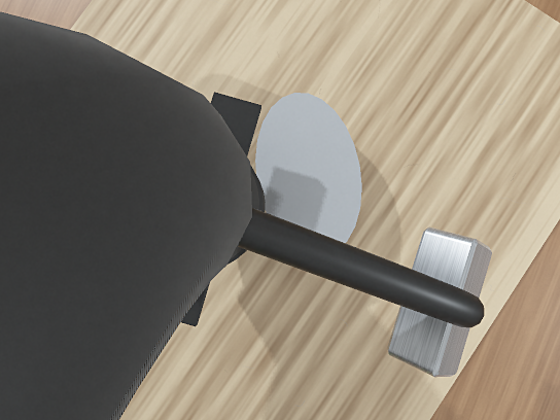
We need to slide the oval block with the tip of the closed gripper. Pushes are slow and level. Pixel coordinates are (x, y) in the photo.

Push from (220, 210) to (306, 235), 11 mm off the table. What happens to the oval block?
It slides, and turns counterclockwise by about 40° (seen from above).
